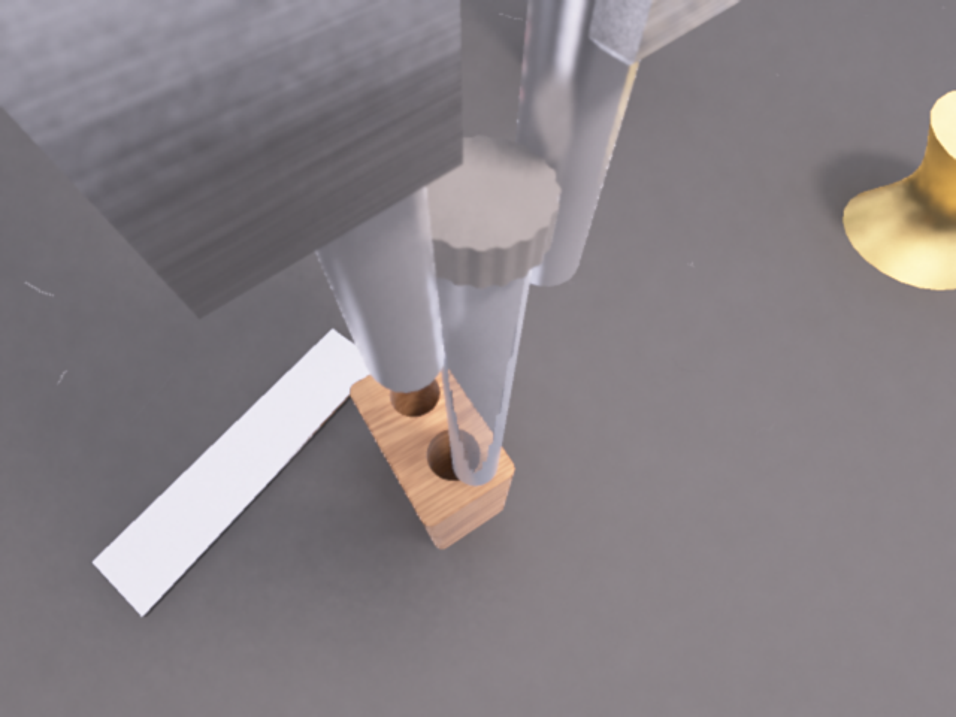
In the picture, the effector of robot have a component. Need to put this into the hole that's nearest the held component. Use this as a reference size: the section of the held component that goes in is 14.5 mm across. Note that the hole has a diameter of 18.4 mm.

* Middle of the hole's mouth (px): (453, 454)
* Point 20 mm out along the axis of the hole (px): (451, 435)
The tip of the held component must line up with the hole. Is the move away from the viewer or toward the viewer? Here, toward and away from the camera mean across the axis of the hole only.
Away
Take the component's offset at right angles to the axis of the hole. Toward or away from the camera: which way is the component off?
Toward the camera
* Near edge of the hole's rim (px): (454, 481)
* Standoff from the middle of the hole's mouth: 6.4 mm
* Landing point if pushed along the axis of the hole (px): (475, 469)
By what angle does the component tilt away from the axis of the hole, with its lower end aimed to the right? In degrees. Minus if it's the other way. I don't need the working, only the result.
0
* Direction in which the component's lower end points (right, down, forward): [-0.01, 0.46, 0.89]
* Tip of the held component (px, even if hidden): (475, 464)
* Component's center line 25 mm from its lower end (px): (476, 439)
